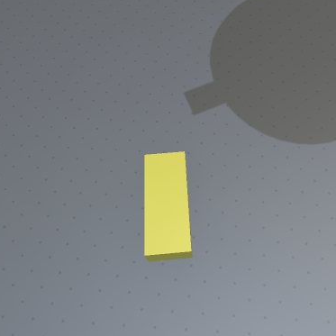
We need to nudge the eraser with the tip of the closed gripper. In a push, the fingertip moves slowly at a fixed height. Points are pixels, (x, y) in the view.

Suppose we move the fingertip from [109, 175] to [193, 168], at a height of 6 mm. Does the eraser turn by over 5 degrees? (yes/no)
yes
